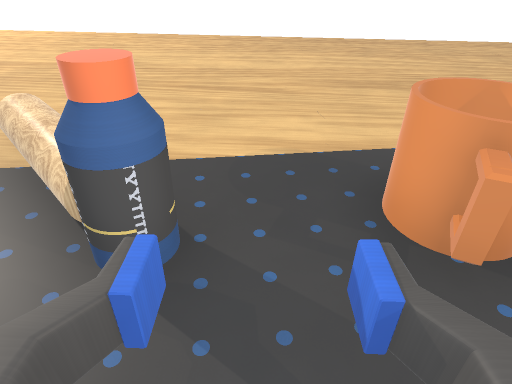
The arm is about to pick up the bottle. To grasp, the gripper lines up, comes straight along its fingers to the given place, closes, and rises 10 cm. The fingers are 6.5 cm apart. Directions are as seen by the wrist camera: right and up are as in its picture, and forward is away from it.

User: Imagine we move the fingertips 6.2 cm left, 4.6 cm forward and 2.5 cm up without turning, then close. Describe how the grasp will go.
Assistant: It's held firmly, and lifts cleanly.

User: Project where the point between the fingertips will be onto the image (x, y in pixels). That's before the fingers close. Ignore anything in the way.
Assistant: (127, 191)

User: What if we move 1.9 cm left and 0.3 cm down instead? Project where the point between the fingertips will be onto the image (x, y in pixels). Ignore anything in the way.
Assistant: (200, 272)
